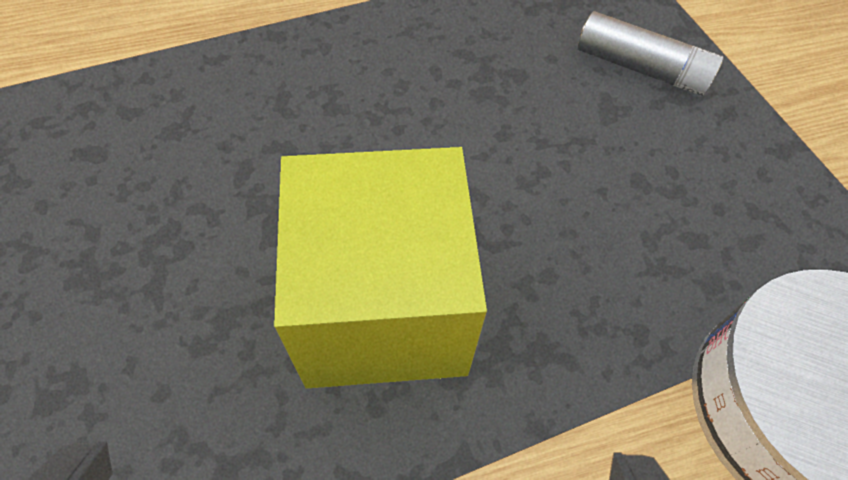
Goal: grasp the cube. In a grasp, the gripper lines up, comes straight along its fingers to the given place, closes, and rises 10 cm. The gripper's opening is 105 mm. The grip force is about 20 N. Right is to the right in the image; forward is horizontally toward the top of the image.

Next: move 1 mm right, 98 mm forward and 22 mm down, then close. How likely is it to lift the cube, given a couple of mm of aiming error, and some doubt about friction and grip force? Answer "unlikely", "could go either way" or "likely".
unlikely

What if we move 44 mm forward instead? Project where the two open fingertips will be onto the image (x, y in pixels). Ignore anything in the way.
[158, 269] and [582, 280]
